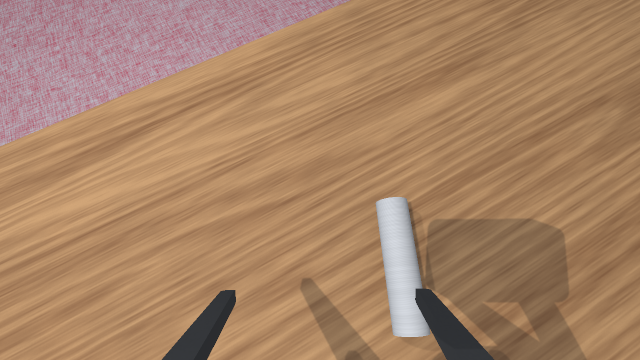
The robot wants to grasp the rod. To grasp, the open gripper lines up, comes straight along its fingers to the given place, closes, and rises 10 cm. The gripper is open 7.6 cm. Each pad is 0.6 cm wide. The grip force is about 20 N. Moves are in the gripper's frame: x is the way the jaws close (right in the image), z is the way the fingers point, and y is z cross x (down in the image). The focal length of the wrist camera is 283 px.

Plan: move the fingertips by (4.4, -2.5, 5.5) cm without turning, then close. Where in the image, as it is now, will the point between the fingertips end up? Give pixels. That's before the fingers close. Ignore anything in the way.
(397, 204)

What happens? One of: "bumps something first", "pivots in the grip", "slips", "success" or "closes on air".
closes on air
